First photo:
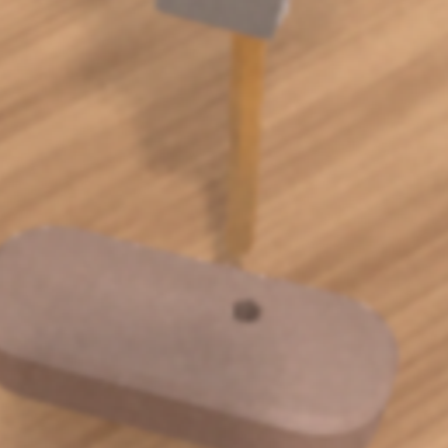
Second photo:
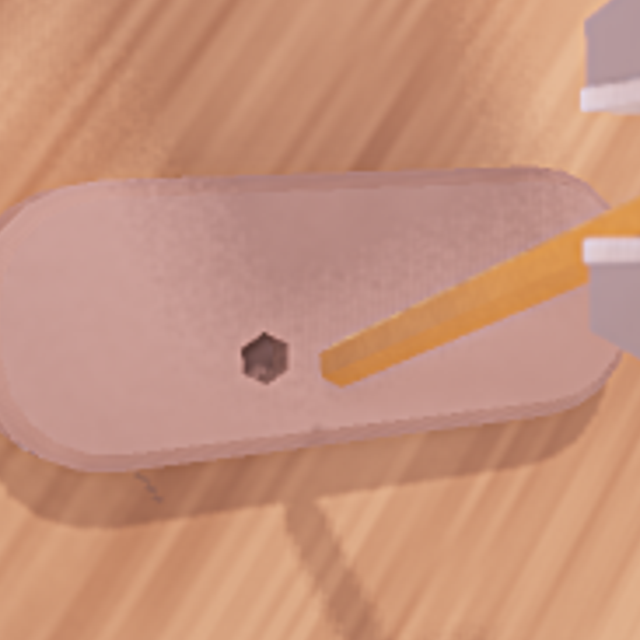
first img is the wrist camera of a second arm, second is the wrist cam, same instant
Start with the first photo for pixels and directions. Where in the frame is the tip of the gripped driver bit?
(240, 245)

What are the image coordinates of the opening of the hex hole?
(245, 311)

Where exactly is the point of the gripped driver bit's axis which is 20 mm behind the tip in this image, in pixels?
(243, 163)

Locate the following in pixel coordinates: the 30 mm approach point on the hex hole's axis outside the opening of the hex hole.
(276, 163)

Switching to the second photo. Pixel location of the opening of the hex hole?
(265, 358)

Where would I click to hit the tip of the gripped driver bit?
(339, 364)

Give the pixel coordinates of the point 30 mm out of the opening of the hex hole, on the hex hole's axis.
(374, 375)

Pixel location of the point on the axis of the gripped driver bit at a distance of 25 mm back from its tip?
(452, 313)

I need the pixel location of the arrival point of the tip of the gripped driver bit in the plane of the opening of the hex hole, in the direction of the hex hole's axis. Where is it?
(294, 358)

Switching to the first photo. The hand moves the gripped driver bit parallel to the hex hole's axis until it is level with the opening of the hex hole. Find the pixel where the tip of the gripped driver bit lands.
(229, 305)

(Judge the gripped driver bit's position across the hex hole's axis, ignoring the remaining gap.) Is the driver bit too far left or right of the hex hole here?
left

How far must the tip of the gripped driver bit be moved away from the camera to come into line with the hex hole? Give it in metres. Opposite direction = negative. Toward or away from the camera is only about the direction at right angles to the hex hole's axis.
-0.001

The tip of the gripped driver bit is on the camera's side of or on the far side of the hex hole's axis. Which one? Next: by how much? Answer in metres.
Far side, 0.001 m

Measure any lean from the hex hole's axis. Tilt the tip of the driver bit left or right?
Left

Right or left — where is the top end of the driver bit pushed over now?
It is pushed over to the left.

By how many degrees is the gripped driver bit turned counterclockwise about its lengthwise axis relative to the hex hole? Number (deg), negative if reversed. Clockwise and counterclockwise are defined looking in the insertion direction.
-2

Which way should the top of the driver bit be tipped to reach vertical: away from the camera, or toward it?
away

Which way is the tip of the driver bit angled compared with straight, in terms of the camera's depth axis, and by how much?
Away from the camera, 12°

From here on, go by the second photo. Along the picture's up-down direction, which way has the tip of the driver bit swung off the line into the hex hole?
Downward

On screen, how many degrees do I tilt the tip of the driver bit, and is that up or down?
13°, up
